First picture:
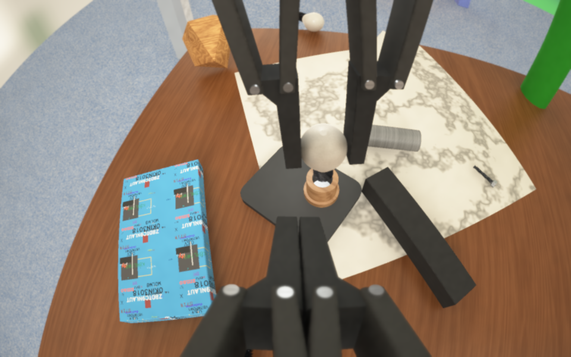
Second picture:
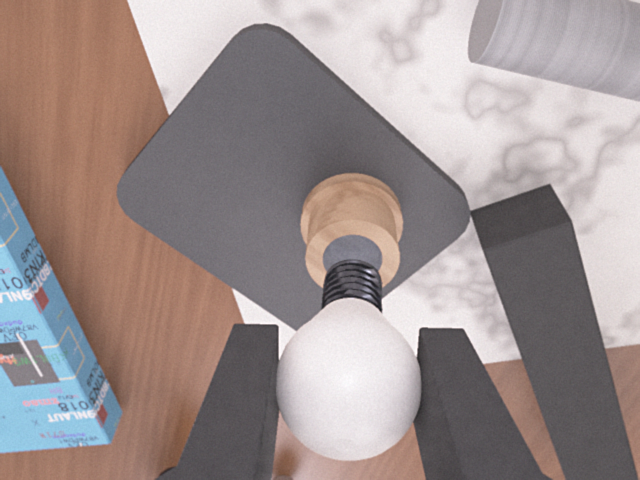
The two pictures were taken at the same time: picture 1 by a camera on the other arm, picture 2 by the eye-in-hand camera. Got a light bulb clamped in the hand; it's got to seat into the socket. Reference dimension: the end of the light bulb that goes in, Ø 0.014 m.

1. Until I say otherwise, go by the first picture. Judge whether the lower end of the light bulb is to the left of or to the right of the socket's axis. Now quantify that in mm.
0 mm
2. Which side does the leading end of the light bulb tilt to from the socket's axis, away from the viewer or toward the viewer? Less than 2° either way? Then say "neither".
away
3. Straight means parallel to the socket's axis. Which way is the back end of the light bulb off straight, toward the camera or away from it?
Toward the camera, by 3.1°.
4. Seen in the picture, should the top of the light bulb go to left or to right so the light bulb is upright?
right
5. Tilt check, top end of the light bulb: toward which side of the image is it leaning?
Left
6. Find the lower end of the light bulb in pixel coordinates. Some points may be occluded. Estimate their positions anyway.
(323, 173)
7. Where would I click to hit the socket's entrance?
(322, 178)
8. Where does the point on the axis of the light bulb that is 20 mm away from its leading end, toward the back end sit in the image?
(323, 157)
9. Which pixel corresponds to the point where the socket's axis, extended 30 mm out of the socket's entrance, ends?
(324, 152)
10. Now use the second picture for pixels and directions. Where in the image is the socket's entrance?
(352, 259)
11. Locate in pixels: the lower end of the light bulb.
(353, 280)
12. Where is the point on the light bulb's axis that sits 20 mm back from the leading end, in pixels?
(350, 342)
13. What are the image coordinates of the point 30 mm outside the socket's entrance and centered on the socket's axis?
(354, 345)
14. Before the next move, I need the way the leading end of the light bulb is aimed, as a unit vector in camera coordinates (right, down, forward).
[0.07, -0.59, 0.80]
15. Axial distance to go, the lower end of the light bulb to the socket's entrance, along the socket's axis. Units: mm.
7 mm
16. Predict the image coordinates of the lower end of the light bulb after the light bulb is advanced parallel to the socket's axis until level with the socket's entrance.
(352, 262)
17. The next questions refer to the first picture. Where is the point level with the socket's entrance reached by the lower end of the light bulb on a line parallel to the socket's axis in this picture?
(322, 179)
